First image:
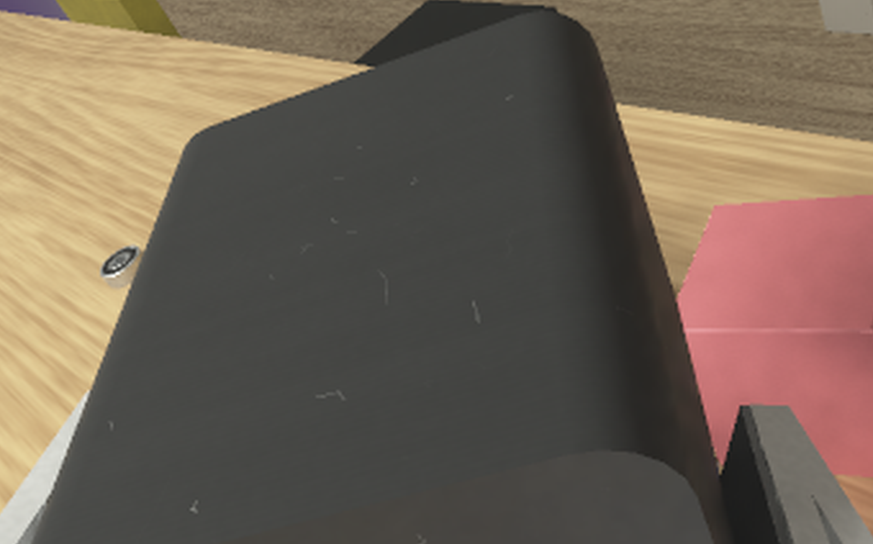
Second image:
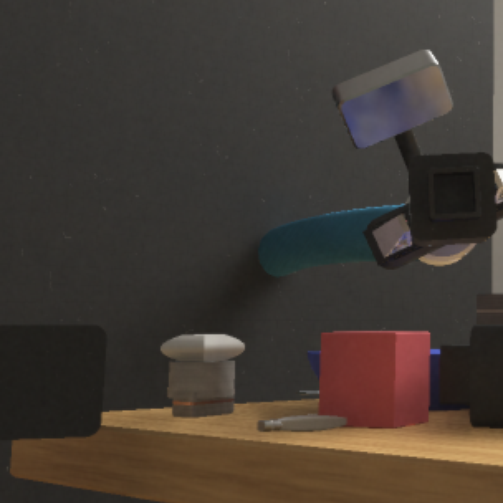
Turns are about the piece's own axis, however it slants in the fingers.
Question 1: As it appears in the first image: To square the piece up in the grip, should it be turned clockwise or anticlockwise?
Clockwise
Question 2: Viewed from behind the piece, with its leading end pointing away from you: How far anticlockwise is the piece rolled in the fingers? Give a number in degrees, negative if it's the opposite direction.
22.3
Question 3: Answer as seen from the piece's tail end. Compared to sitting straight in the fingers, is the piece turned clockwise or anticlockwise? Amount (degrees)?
Anticlockwise, 22.3°
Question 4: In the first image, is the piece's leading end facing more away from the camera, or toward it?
Away
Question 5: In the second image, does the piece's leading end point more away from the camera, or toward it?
Toward
